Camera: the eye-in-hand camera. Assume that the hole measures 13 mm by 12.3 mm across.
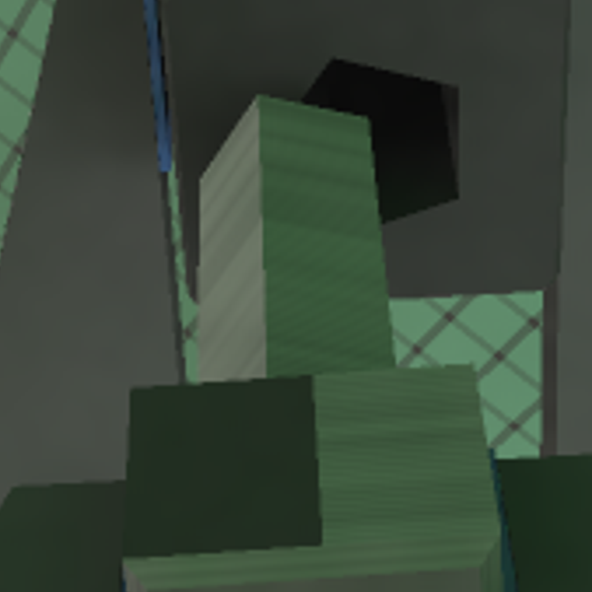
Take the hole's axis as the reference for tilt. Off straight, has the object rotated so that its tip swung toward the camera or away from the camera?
Away from the camera

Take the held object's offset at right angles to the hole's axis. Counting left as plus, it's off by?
4.8 mm

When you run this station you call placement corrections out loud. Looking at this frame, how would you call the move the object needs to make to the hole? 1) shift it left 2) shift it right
2
